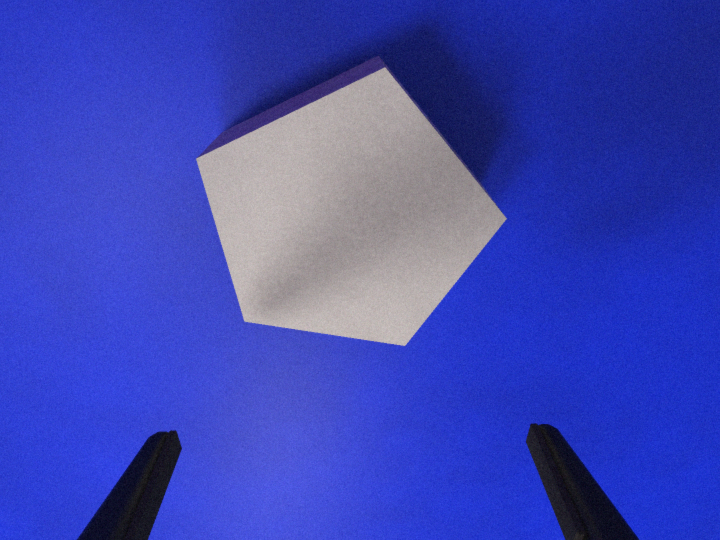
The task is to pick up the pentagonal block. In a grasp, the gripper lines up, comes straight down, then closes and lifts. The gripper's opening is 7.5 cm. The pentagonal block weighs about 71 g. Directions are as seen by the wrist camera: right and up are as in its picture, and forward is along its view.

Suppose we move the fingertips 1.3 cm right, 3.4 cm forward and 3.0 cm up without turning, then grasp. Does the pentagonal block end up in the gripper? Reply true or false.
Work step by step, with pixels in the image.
Open fingertips: [270, 292] and [528, 288]
Their height above the table: 1.1 cm
Way in: a finger hits the pentagonal block at [264, 324].
Answer: false
